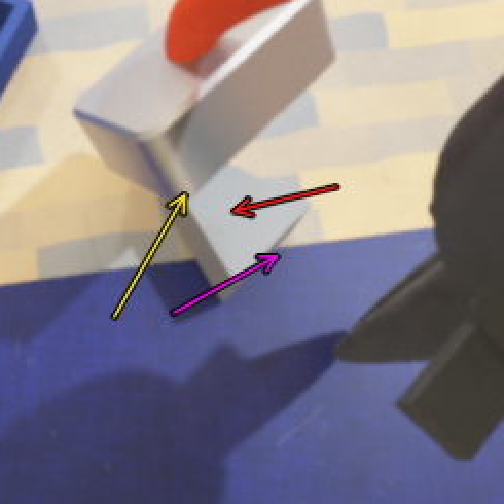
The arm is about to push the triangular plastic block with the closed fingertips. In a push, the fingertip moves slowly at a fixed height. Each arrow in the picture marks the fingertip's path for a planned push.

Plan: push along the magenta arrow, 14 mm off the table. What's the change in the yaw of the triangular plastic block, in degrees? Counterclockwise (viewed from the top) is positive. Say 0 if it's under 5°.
52
